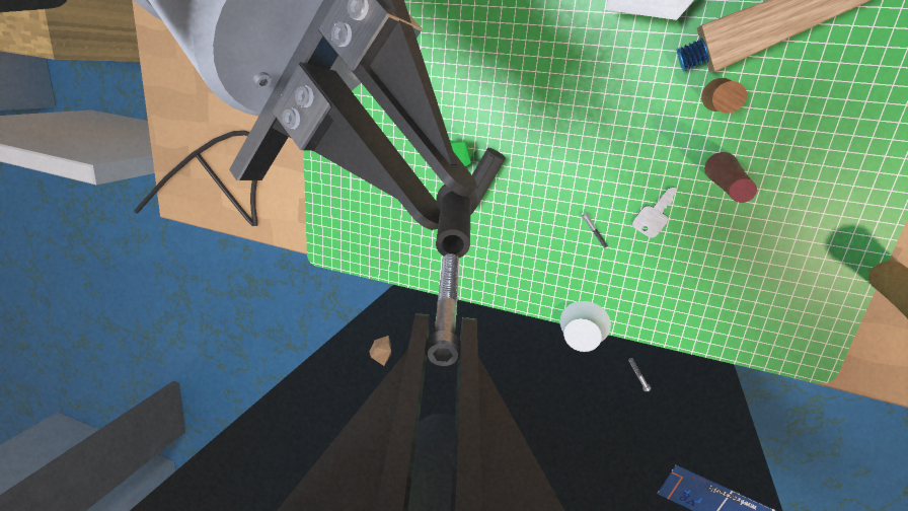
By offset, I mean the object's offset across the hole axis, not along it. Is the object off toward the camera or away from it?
away

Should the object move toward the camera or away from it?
toward

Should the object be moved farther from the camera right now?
No
